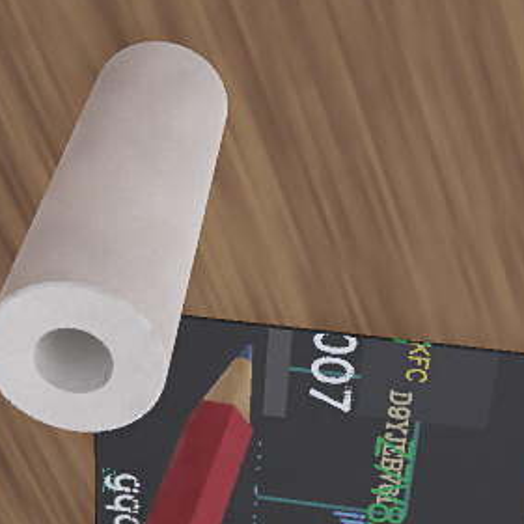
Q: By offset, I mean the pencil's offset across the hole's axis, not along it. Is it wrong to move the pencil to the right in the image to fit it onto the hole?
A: Yes

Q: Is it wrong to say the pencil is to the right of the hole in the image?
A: No

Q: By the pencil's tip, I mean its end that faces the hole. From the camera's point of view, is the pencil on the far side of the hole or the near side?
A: The near side

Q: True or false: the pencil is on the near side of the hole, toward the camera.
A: True

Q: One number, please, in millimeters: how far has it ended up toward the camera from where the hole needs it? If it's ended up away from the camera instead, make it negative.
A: +11 mm

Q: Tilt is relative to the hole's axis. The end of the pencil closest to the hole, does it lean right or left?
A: It leans right.

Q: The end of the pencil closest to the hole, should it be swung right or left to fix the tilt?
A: It should be swung left.

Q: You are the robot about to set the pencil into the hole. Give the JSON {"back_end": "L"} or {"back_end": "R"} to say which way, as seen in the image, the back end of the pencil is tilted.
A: {"back_end": "L"}

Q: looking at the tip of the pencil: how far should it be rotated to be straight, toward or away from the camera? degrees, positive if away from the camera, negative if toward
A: +6°

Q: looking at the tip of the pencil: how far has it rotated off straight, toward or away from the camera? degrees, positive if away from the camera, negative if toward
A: -6°

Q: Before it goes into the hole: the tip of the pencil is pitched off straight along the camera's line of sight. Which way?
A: Toward the lens
